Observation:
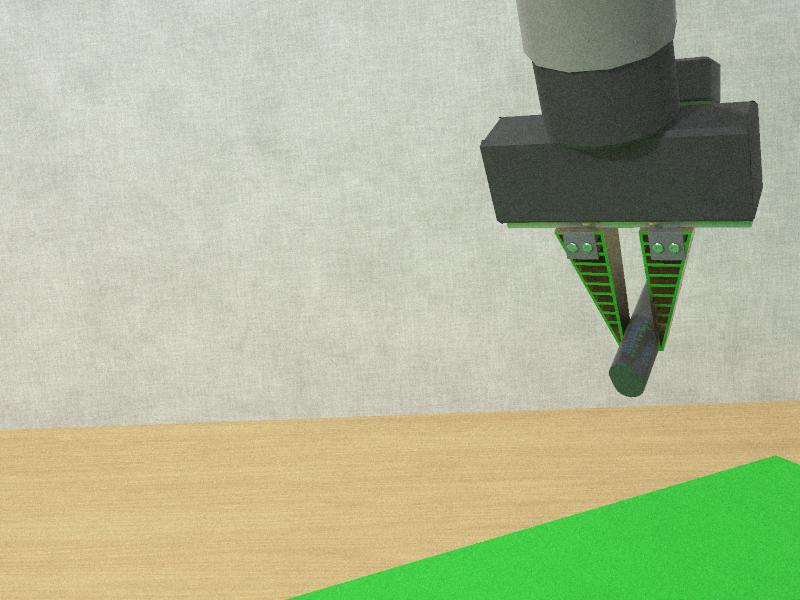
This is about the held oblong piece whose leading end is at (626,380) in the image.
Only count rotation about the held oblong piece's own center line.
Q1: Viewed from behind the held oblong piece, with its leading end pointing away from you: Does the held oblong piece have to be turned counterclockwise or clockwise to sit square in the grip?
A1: Counterclockwise
